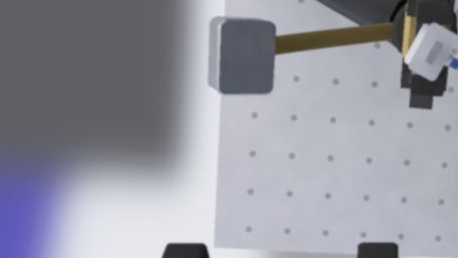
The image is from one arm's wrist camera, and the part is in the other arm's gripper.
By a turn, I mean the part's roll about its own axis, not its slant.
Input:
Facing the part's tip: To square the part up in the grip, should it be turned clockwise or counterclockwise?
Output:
counterclockwise
